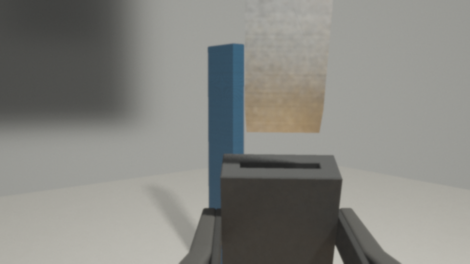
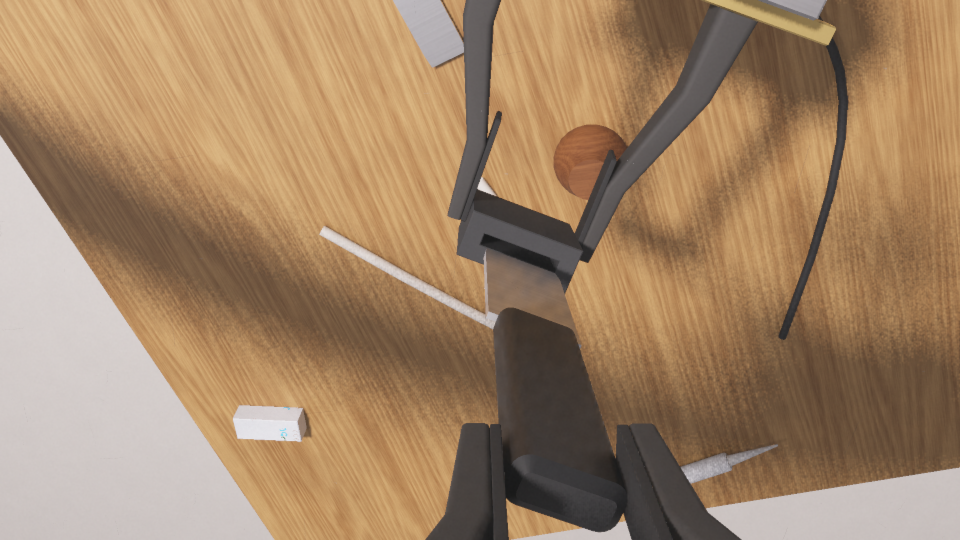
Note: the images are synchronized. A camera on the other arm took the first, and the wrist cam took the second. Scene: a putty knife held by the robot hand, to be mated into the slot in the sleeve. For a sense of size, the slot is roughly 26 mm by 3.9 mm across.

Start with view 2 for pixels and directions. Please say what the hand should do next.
It's lined up and straight, so guide it straight in.
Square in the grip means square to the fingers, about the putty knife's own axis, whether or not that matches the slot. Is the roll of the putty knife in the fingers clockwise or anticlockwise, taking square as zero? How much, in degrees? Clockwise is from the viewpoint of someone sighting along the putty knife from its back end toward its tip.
20.6° clockwise
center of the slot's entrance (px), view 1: x=279, y=165
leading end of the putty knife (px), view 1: x=282, y=132
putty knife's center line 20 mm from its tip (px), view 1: x=285, y=70
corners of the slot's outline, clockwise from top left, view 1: x=239, y=161, x=319, y=162, x=320, y=168, x=239, y=167
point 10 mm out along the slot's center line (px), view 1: x=280, y=137
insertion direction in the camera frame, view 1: [0.01, 0.91, 0.42]
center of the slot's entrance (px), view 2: x=520, y=253
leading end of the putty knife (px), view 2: x=520, y=262
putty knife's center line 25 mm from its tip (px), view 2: x=524, y=284
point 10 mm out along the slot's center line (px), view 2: x=521, y=261
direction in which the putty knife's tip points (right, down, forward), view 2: [0.00, -0.27, 0.96]
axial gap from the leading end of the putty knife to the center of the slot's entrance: 12 mm
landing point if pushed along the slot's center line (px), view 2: x=518, y=252
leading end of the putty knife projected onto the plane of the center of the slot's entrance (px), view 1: x=281, y=165
